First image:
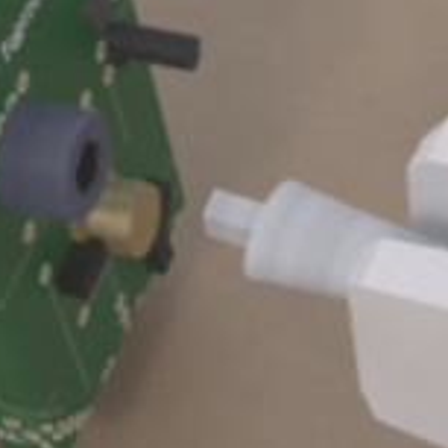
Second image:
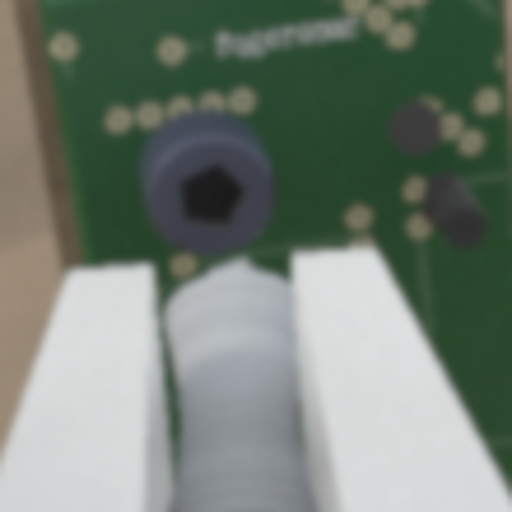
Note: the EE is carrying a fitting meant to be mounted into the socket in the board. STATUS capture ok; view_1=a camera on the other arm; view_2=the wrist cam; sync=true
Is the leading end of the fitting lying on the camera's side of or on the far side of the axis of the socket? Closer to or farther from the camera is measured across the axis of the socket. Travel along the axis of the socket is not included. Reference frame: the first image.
far side
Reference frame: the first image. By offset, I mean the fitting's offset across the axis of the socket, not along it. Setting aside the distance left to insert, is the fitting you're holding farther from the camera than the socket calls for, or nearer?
Farther
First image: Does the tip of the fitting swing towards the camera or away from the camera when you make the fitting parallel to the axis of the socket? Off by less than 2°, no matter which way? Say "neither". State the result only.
towards
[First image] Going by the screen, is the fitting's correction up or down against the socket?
The correction is up on the screen.
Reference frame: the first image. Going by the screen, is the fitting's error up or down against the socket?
The error is down on the screen.
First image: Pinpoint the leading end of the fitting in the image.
x=214, y=210
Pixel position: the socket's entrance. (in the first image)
x=88, y=168
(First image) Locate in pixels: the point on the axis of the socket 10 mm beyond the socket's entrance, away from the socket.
x=200, y=192
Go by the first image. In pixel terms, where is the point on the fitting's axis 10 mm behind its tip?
x=321, y=245
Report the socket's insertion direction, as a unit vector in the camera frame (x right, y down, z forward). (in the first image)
[-0.96, -0.22, 0.18]
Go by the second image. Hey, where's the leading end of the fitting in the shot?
x=236, y=284
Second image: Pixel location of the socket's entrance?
x=212, y=197
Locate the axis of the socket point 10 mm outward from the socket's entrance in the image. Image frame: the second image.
x=228, y=248
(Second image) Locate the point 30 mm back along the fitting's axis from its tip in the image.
x=242, y=501
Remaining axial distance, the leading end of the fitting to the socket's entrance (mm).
10.8 mm
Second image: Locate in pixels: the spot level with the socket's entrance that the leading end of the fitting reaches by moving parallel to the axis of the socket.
x=218, y=228
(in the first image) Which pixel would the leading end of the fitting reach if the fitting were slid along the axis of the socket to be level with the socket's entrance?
x=95, y=184
